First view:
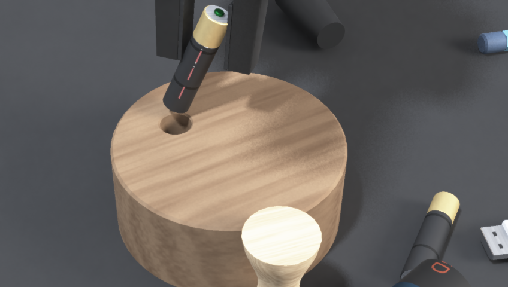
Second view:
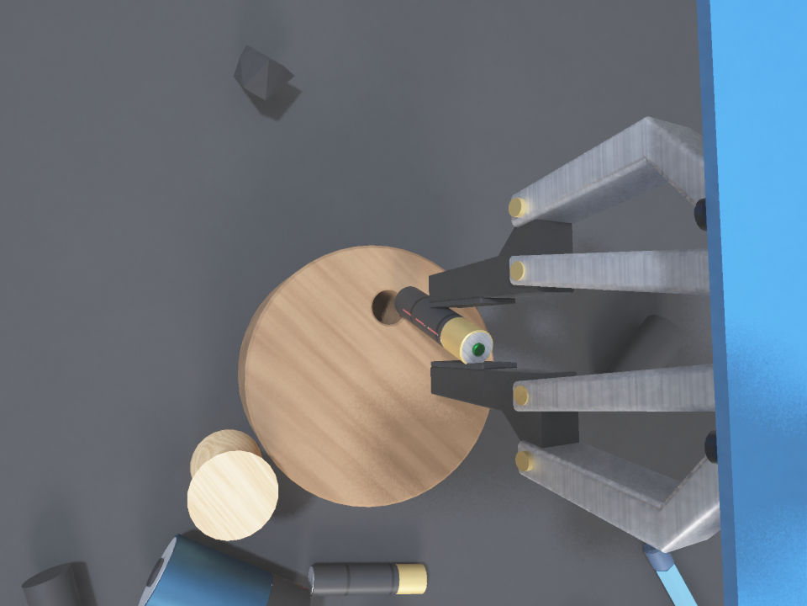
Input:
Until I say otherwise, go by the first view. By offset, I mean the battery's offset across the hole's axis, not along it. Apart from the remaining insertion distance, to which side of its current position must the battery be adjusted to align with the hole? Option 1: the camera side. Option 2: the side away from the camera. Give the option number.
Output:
1

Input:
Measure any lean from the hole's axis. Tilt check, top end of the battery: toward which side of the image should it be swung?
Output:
Left

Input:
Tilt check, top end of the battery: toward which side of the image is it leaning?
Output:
Right

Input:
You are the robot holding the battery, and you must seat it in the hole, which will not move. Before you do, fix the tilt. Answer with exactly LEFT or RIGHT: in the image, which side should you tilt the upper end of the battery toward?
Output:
LEFT
